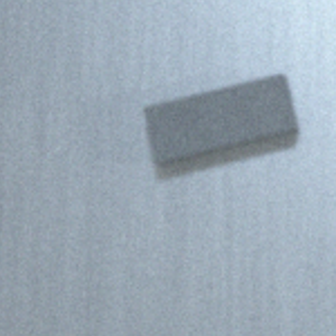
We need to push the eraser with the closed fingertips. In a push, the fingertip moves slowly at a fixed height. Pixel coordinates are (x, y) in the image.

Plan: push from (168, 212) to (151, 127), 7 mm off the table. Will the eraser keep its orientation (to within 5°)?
No.

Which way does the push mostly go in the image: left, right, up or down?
up
